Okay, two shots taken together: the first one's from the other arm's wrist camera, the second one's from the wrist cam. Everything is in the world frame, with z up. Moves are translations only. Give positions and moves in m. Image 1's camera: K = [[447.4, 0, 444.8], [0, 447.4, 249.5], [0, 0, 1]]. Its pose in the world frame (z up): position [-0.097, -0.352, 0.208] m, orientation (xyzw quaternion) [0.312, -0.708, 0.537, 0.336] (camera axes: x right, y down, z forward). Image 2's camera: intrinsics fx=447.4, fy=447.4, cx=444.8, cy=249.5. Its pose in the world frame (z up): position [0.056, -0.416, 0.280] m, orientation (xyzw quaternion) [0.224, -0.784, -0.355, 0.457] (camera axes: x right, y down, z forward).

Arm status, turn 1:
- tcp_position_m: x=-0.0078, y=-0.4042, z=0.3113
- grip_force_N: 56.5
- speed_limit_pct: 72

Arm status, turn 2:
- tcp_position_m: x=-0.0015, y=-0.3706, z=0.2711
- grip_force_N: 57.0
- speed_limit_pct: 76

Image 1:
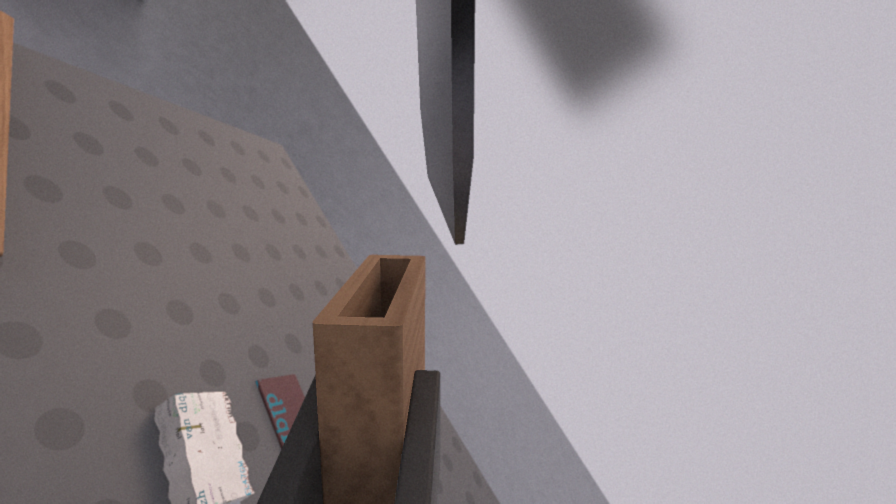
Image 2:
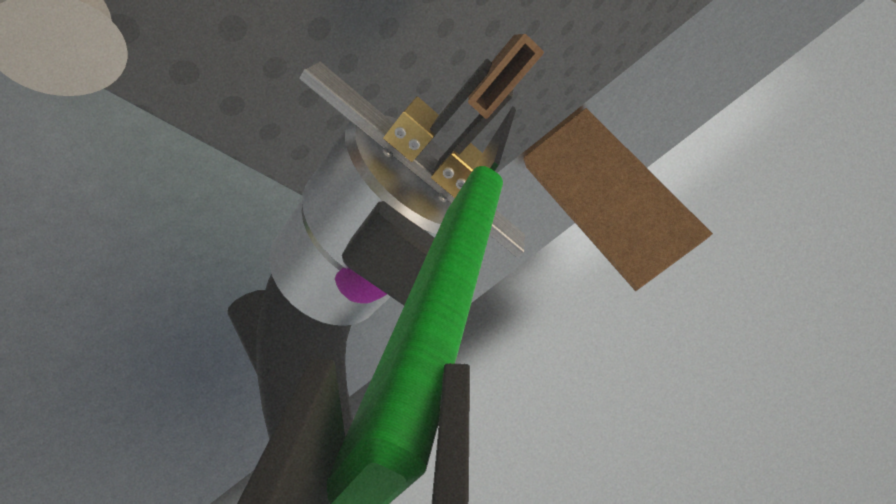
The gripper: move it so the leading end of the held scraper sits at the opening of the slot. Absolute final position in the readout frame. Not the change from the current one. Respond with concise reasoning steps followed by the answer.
Now at x=-0.0015, y=-0.3706, z=0.2711
Move by x=-0.0049, y=-0.0140, z=-0.0160
x: -0.0015 - 0.0049 = -0.0064
y: -0.3706 - 0.0140 = -0.3846
z: 0.2711 - 0.0160 = 0.2551
Final answer: x=-0.0064, y=-0.3846, z=0.2551
